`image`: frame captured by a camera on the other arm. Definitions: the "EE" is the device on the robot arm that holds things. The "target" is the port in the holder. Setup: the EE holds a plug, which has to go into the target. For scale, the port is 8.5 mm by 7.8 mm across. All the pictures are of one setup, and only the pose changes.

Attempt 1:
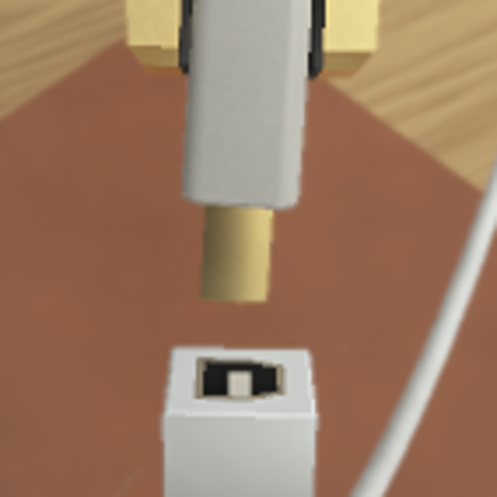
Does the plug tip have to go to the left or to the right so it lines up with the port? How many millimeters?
right, 0.8 mm
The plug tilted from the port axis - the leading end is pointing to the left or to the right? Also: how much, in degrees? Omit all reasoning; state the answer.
left, 2°
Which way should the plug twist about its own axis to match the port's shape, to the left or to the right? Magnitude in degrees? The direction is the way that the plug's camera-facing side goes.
right, 3°
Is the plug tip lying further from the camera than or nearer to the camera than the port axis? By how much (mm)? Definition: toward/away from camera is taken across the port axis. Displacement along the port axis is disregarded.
further, 12.2 mm
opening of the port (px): x=240, y=379
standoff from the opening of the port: 5.2 mm

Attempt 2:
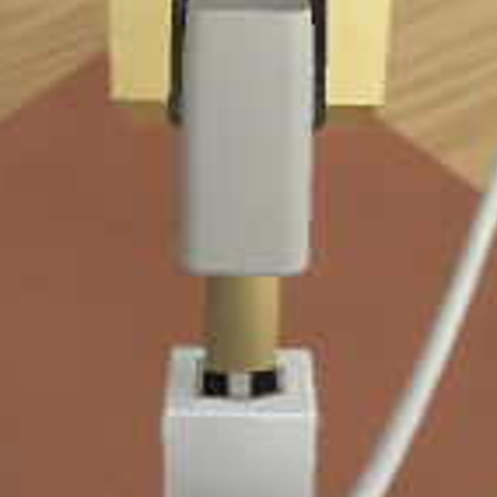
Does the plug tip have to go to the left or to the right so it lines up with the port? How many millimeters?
0.0 mm
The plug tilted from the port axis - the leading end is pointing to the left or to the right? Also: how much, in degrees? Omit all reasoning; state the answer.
0°
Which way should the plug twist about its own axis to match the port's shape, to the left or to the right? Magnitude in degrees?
0°
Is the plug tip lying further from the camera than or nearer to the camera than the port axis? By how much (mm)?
0.0 mm
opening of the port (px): x=240, y=379
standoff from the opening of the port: 2.5 mm

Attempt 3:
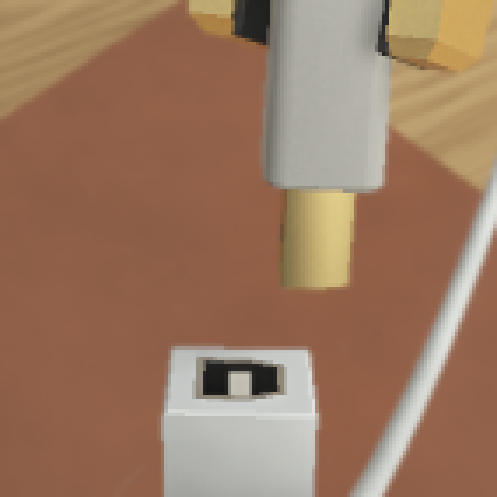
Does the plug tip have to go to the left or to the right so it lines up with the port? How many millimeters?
left, 7.4 mm
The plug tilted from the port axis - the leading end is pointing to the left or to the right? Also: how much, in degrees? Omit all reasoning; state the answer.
left, 2°
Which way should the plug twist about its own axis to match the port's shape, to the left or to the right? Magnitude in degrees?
left, 1°
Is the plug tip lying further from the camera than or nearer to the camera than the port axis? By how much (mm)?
further, 9.5 mm
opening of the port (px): x=240, y=379
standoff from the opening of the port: 8.3 mm

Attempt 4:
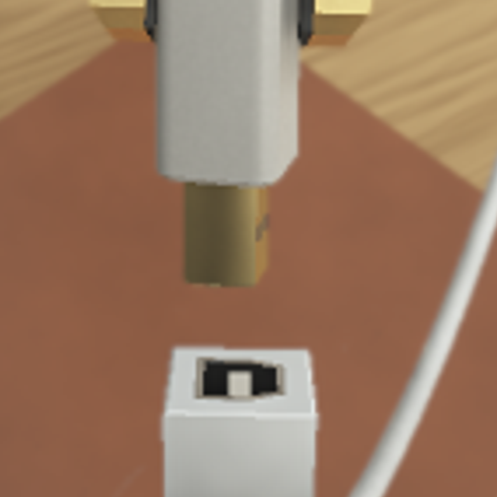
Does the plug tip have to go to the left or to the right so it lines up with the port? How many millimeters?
right, 1.5 mm
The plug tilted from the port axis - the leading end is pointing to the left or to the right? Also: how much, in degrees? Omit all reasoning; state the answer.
right, 1°
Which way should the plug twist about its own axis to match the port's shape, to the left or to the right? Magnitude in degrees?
right, 13°
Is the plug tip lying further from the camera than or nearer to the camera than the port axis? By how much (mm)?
further, 3.4 mm
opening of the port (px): x=240, y=379
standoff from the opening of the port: 10.8 mm

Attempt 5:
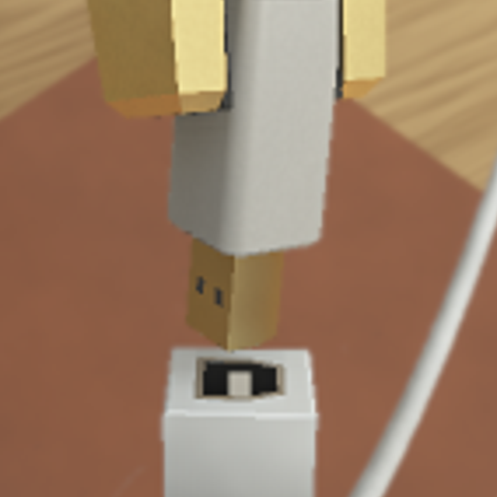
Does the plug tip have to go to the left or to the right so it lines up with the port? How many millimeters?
right, 0.8 mm
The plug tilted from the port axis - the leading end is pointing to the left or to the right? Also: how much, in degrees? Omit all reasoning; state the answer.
left, 3°
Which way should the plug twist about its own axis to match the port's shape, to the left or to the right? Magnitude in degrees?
left, 35°
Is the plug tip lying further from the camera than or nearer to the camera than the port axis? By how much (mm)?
further, 4.7 mm
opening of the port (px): x=240, y=379
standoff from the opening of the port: 3.2 mm

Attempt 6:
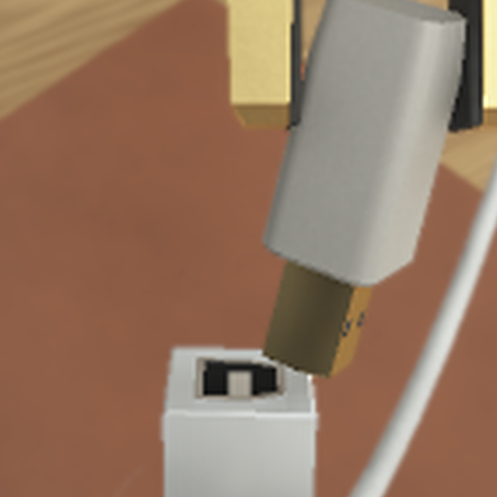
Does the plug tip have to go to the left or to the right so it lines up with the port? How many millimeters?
left, 7.1 mm
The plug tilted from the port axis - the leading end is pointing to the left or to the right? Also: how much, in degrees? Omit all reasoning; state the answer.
left, 12°
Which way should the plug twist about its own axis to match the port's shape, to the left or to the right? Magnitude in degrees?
right, 29°
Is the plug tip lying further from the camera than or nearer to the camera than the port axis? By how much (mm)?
nearer, 1.8 mm
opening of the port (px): x=240, y=379
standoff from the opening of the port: 3.5 mm

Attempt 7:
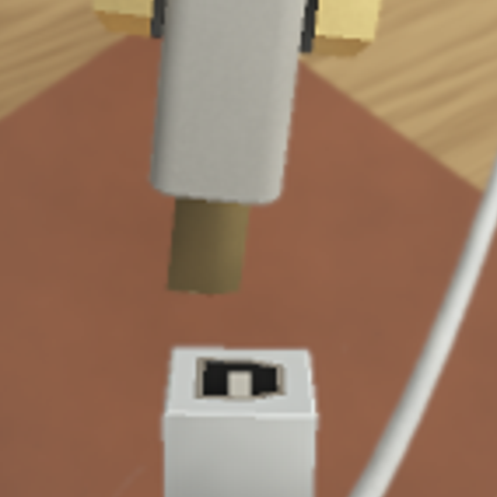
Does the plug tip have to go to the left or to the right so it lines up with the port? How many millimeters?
right, 3.9 mm
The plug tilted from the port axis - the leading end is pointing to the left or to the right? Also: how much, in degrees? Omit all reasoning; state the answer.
left, 5°
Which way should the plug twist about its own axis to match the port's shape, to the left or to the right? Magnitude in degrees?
0°
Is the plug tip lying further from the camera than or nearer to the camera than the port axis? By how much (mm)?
further, 0.2 mm
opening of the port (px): x=240, y=379
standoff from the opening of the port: 11.8 mm

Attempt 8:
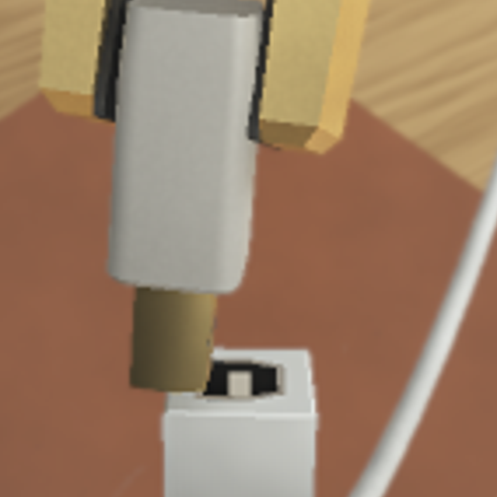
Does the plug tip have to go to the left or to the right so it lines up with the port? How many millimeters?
right, 7.0 mm
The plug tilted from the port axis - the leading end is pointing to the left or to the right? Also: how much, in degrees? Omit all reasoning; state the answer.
left, 3°
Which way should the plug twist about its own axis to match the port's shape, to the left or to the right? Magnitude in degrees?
right, 5°
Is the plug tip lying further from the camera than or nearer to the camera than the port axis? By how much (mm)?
nearer, 6.0 mm
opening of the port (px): x=240, y=379
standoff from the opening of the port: 3.1 mm
